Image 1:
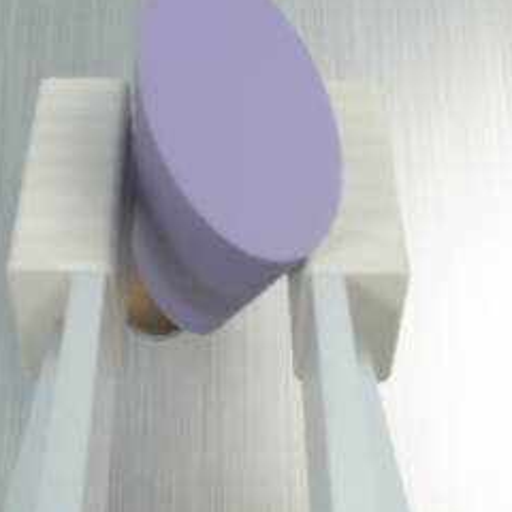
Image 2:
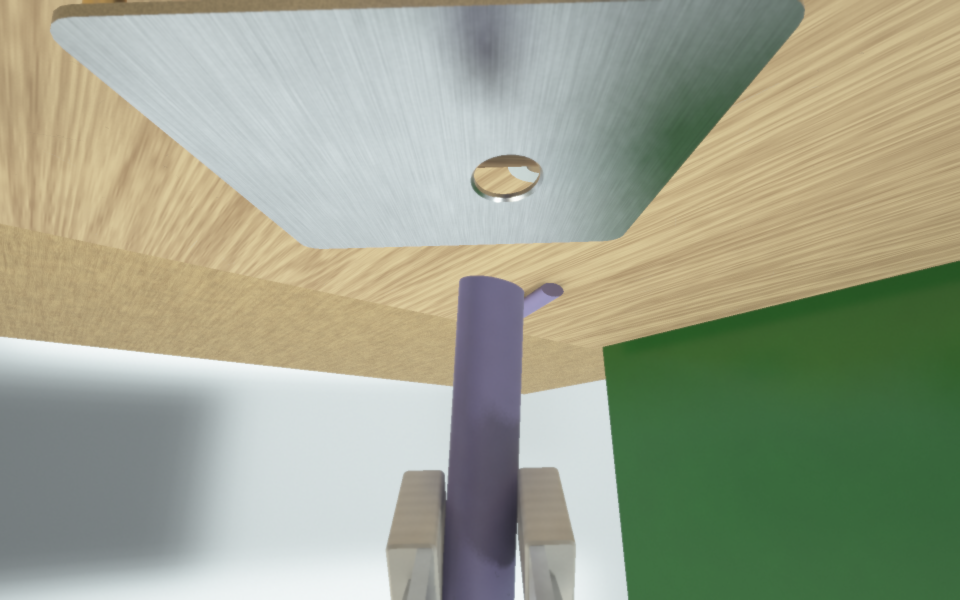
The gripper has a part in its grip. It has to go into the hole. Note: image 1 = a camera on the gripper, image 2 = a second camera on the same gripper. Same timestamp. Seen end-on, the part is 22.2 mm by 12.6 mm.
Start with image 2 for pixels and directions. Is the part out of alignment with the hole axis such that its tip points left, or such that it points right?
Right
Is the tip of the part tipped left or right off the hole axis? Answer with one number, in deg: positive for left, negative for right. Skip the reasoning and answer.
-4
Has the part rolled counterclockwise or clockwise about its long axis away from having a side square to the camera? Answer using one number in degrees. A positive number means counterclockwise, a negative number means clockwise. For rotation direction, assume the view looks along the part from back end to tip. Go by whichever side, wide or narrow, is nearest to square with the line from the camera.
22
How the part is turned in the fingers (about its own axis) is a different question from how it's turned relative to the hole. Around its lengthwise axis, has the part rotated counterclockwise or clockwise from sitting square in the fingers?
Counterclockwise
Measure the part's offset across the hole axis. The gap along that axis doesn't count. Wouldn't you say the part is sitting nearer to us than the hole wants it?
Yes
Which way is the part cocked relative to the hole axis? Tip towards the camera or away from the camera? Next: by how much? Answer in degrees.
Away, 1 degree
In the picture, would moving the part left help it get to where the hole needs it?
No
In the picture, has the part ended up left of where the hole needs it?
Yes
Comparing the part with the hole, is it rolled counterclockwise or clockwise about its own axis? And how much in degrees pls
Counterclockwise, 22 degrees
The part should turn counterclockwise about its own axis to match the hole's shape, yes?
No
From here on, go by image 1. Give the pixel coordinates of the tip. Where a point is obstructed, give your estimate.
(181, 250)
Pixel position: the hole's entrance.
(159, 250)
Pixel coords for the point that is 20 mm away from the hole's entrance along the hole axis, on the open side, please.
(153, 229)
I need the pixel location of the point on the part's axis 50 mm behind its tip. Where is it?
(208, 179)
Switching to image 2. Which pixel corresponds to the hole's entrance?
(506, 180)
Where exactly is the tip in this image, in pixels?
(492, 288)
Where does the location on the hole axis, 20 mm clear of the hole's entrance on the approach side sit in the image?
(509, 262)
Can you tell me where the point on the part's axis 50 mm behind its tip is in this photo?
(482, 530)
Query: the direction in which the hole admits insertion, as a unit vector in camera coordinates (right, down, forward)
[-0.03, -0.98, 0.19]
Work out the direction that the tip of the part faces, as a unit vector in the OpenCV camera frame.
[0.05, -0.98, 0.21]
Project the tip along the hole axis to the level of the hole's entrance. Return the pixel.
(489, 174)
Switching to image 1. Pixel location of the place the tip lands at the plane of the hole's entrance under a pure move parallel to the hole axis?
(185, 277)
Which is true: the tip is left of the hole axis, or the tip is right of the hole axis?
Right
